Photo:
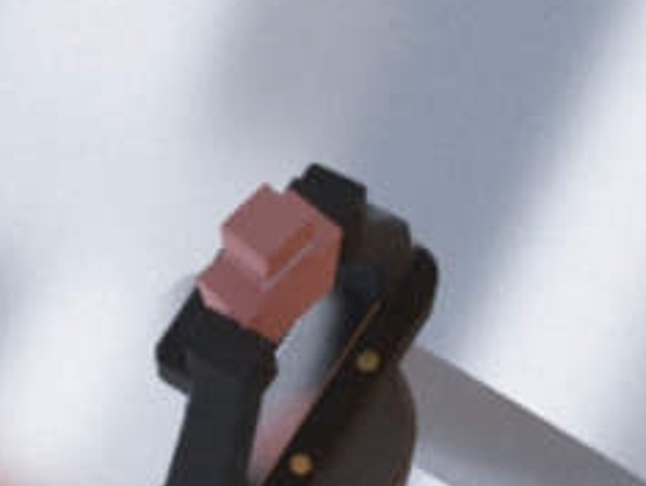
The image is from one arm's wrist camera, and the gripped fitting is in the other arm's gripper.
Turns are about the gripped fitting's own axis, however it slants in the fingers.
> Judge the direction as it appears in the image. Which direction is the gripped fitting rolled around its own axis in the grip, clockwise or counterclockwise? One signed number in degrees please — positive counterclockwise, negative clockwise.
-12.6
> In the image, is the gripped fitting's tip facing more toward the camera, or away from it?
Toward
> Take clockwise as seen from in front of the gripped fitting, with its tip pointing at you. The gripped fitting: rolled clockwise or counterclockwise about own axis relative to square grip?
Clockwise
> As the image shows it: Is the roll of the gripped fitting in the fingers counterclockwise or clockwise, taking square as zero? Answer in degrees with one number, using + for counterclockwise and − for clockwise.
-12.6
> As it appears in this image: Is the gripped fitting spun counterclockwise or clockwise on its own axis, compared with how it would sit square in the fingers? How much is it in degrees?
Clockwise, 12.6°
